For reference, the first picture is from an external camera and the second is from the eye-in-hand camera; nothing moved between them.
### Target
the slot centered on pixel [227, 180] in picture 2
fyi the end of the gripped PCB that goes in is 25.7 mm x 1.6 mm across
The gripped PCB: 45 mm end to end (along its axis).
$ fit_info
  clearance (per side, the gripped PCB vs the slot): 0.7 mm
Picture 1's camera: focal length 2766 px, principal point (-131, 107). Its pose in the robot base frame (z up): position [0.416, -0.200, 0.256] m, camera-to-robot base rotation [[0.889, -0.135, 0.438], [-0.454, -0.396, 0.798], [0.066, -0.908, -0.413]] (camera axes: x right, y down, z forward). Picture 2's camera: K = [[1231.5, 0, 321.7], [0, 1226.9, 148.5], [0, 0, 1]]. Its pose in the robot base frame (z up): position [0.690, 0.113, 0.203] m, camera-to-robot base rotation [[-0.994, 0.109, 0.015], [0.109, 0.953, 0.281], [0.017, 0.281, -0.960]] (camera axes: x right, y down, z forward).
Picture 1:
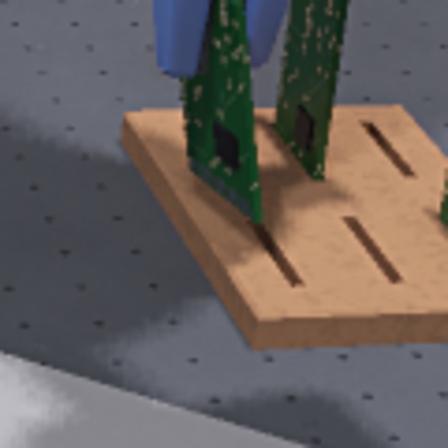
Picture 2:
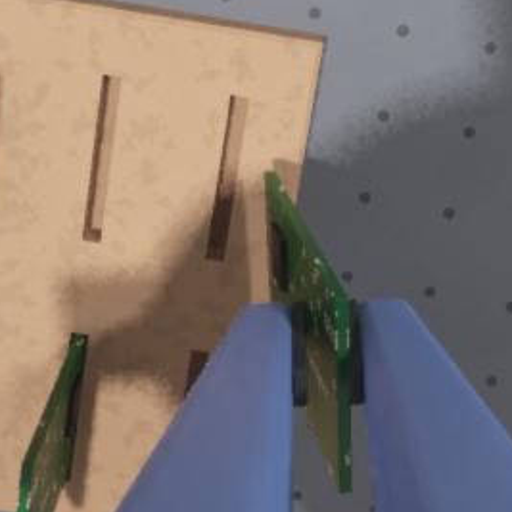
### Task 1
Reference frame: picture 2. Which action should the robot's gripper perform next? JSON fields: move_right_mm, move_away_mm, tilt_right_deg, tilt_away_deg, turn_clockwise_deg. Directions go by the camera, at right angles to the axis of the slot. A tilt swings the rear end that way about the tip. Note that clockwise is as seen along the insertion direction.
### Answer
{"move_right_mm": -8.1, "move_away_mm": -7.6, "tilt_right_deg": -12, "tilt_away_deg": 0, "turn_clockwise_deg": 11}
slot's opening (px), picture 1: (274, 252)
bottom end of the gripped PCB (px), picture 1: (225, 196)
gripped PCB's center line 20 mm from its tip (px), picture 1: (216, 102)
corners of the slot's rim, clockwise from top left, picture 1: (244, 219), (259, 219), (306, 286), (291, 286)
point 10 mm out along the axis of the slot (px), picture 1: (281, 204)
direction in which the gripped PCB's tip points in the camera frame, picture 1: [0.14, 0.88, 0.45]
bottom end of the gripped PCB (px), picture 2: (272, 251)
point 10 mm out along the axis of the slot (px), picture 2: (223, 200)
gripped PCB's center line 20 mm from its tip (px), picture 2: (299, 307)
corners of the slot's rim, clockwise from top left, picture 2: (230, 94), (249, 97), (223, 261), (205, 259)
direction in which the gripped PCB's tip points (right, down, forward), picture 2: [-0.22, -0.31, 0.93]
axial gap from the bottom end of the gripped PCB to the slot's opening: 8.4 mm
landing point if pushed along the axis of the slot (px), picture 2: (273, 232)
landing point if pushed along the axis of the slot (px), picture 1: (220, 235)
